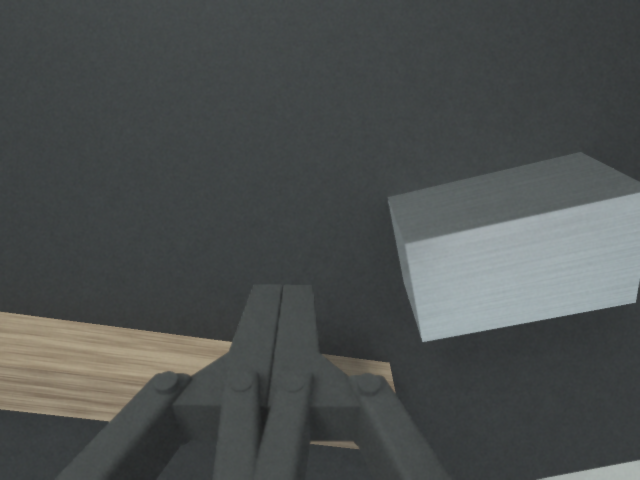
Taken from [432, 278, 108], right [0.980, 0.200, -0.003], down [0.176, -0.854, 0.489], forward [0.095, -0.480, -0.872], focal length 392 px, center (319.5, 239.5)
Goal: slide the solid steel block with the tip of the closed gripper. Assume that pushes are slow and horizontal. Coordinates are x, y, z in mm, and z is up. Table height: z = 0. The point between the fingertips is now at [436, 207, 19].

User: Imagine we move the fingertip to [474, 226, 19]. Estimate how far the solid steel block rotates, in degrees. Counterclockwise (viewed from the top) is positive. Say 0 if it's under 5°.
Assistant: 0
